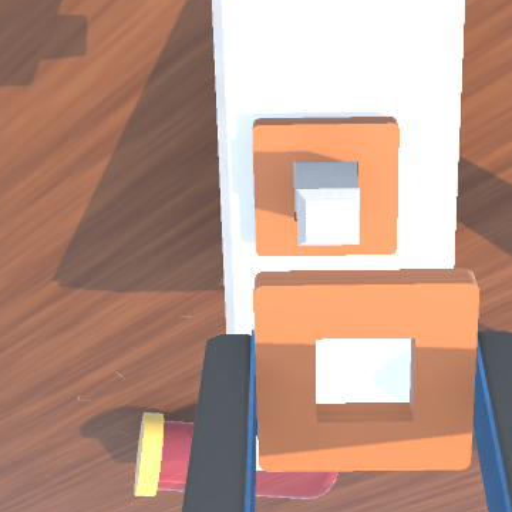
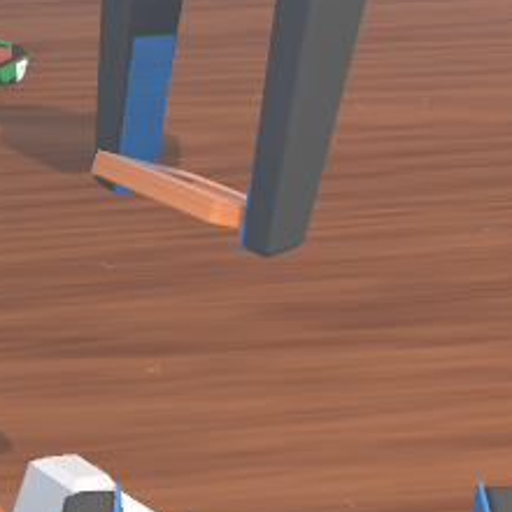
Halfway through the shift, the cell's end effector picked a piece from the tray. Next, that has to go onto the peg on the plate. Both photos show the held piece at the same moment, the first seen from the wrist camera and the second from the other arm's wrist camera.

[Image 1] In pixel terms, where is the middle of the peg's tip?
(328, 221)

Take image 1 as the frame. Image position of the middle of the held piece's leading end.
(363, 362)

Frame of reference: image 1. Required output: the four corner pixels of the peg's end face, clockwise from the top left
(305, 201), (350, 200), (350, 241), (306, 241)

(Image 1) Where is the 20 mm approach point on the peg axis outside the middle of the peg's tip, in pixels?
(332, 274)

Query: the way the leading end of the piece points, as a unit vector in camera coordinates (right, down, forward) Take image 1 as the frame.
[0.01, -0.32, 0.95]

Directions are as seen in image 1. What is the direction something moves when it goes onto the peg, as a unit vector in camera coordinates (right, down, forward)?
[0.01, -0.32, 0.95]

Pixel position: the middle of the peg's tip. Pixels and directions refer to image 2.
(76, 466)

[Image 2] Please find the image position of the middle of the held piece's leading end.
(195, 206)

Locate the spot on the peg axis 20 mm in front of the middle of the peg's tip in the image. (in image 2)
(110, 366)

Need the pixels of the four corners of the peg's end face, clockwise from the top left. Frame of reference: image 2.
(45, 457), (75, 454), (107, 474), (77, 478)

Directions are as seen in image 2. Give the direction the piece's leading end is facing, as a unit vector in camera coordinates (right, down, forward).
[-0.33, 0.94, 0.09]

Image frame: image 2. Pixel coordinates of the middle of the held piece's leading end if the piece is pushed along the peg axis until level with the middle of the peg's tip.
(104, 471)

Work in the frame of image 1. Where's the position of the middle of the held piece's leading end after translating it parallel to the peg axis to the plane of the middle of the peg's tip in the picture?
(344, 197)

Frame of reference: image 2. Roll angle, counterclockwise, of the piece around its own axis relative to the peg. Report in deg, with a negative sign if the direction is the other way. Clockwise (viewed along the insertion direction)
0.0

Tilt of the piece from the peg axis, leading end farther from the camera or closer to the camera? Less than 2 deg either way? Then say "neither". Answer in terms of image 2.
neither

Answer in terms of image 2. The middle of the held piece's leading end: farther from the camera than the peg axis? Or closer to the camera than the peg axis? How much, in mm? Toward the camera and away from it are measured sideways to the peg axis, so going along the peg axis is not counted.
Farther, 2 mm

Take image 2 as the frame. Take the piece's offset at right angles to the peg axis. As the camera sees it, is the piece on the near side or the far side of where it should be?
the far side
